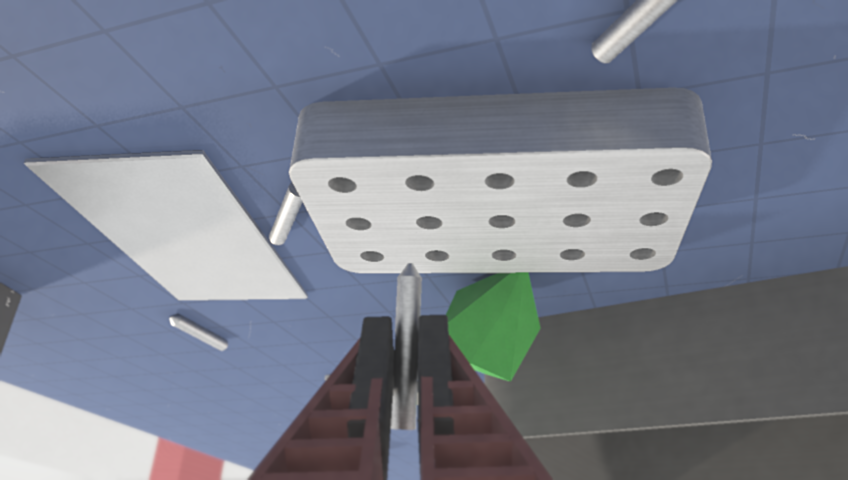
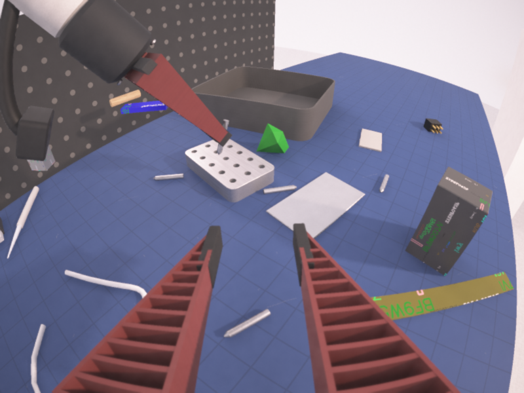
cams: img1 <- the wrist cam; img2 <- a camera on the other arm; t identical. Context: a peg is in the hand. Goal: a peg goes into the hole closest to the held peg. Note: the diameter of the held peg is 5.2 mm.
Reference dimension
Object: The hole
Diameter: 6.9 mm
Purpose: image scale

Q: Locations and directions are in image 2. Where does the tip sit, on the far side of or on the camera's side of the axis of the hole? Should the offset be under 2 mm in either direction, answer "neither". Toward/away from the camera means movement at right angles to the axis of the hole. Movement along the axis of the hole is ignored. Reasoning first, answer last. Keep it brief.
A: Image 2: tip at (218, 154), hole at (221, 172)
Image 1: tip at (410, 263), hole at (419, 183)
Let g be the gap along the axis, d the offset away from image 2's camera, and s the offset to the right in image 2
s ≈ -1.3 mm
In image 2 it looks 17.0 mm out along the axis: 0.82 g + 0.57 d = 17.0
In image 1 it looks -0.8 mm across the axis (right is positive): 0.93 d - 0.38 s = -0.8
Solving: g = 21.7 mm, d = -1.4 mm
Answer: neither

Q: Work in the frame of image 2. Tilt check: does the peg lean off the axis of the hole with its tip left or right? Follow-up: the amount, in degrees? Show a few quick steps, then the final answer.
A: Tip at (218, 154)
30 mm back along its center line: (225, 124)
If it were straight, that would be at (216, 126)
The difference has a component of 8.9 px right
At about 1.11 px/mm, that's 8.9 / 1.11 = 8.0 mm
Its tail end leans asin(8.0 / 30) = 15° that way, so its tip points left
Answer: left, 15 deg

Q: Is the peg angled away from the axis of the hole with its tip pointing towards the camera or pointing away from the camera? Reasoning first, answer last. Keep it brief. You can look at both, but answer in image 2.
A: Tip at (218, 154)
30 mm back along its center line: (225, 124)
If it were straight, that would be at (216, 126)
The difference has a component of 1.9 px away from the camera
At about 0.47 px/mm, that's 1.9 / 0.47 = 4.0 mm
Its tail end leans asin(4.0 / 30) = 8° that way, so its tip points towards the camera
Answer: towards
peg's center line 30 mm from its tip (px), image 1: (404, 406)
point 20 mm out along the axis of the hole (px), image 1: (414, 260)
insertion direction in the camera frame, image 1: [0.05, -0.88, 0.47]
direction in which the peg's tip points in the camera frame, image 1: [0.04, -0.98, 0.19]
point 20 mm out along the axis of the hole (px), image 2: (220, 155)
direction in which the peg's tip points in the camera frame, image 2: [-0.25, 0.85, 0.47]
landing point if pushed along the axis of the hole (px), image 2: (220, 173)
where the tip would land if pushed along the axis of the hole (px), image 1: (416, 178)

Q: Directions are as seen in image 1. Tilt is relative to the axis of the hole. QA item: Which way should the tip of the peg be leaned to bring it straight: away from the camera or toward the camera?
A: The tip should be leaned 17° away from the camera.
